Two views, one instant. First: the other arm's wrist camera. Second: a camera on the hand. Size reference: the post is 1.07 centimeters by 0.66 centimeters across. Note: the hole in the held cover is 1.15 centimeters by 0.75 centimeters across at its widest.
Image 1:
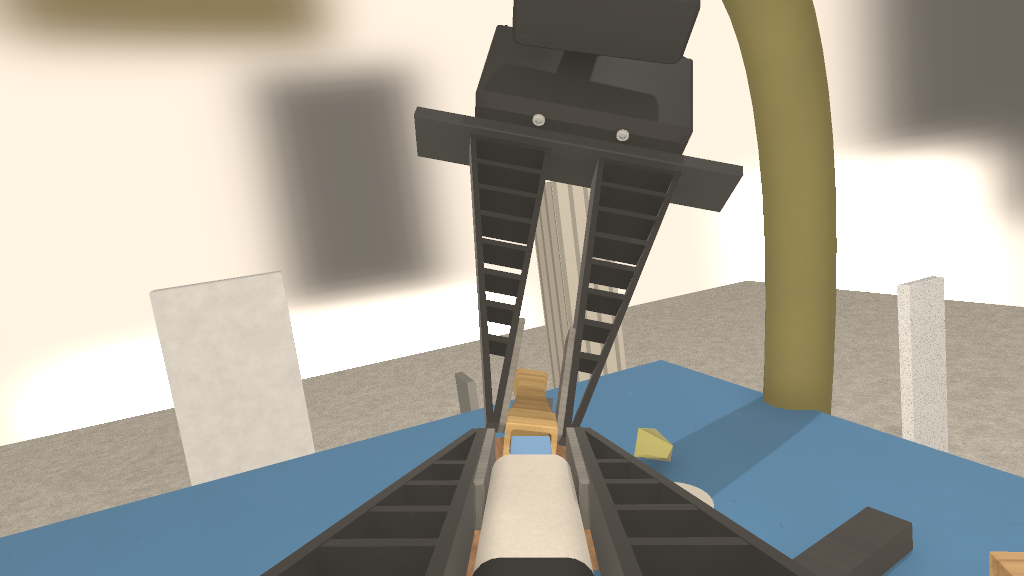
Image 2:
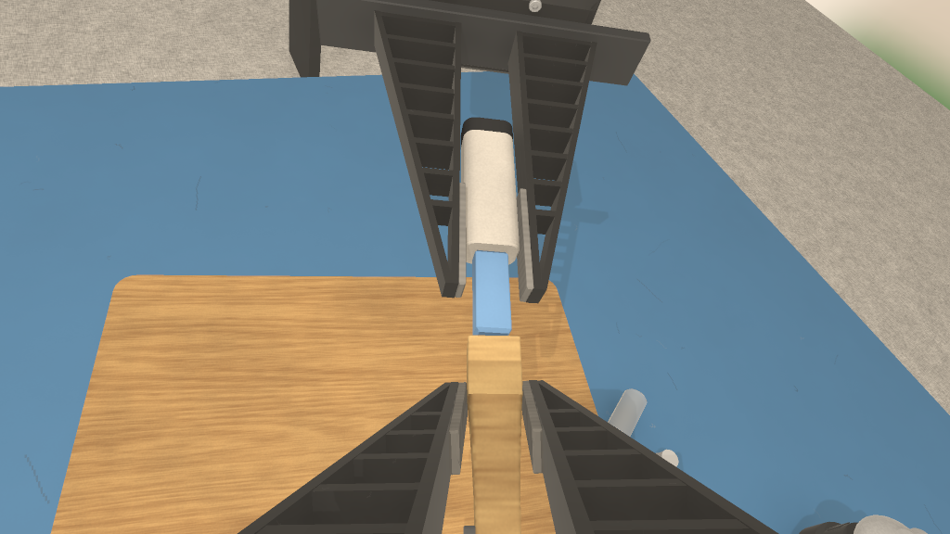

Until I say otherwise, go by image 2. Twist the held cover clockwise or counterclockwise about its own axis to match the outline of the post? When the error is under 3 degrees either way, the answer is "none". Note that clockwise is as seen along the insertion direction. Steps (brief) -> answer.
Across its leading end, its midline runs from (467, 342) to (518, 342)
Matched to the post, that would run from (467, 340) to (517, 343)
So it's rolled about 7° counterclockwise
Answer: Clockwise
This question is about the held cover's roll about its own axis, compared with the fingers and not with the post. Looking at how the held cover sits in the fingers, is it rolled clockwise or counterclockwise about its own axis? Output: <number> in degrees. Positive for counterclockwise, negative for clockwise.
-5
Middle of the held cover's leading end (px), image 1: (530, 444)
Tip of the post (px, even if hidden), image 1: (530, 446)
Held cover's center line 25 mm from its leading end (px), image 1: (530, 421)
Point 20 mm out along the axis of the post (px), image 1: (530, 427)
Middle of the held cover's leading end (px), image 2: (492, 342)
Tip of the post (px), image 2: (492, 335)
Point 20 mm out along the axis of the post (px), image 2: (494, 403)
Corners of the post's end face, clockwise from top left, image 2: (478, 331), (509, 333), (505, 339), (475, 338)
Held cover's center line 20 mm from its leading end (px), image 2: (494, 411)
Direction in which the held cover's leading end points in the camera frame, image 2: [0.00, -0.86, 0.51]
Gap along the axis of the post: 2.1 mm
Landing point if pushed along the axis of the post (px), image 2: (492, 335)
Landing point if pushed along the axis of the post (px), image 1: (530, 446)
